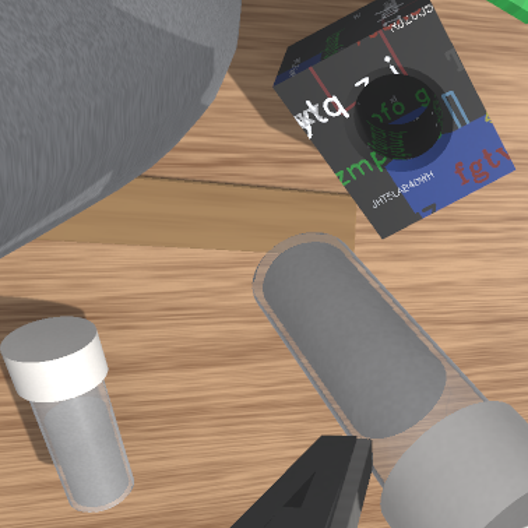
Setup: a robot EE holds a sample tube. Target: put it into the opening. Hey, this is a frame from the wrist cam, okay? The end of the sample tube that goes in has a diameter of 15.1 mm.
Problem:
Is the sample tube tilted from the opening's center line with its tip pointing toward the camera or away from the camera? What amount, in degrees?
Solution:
Toward, 4°
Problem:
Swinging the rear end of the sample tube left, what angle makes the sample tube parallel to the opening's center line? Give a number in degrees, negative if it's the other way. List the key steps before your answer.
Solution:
Tip at (302, 273)
30 mm back along its center line: (402, 399)
If it were straight, that would be at (285, 412)
The difference has a component of 116.9 px right
At about 9.03 px/mm, that's 116.9 / 9.03 = 12.9 mm
Its rear end leans asin(12.9 / 30) = 25° that way, so its tip points left
=> 25
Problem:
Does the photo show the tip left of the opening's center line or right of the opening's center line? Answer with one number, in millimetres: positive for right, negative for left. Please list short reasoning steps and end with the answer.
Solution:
Tip at (302, 273), opening at (399, 121)
Gap along the axis ≈ 33.8 mm
Pushed straight in, it lands at (314, 183)
Its miss has a component of 86.5 px left
Scale that way ≈ 5.49 px/mm
Offset = 86.5 / 5.49 = 15.8 mm
=> -15.8
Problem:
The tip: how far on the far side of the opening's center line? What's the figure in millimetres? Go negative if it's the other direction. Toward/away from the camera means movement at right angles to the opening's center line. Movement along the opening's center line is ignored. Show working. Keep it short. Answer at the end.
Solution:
Tip at (302, 273), opening at (399, 121)
Gap along the axis ≈ 33.8 mm
Pushed straight in, it lands at (314, 183)
Its miss has a component of 66.9 px away from the camera
Scale that way ≈ 5.01 px/mm
Offset = 66.9 / 5.01 = 13.4 mm
=> 13.4
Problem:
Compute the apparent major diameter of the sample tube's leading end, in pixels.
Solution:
95 px
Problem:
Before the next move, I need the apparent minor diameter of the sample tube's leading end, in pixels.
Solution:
72 px
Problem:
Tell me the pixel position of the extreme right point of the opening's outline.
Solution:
(444, 124)
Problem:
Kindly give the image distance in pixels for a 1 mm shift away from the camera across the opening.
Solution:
5.2
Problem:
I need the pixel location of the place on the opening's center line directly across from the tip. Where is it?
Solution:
(413, 194)
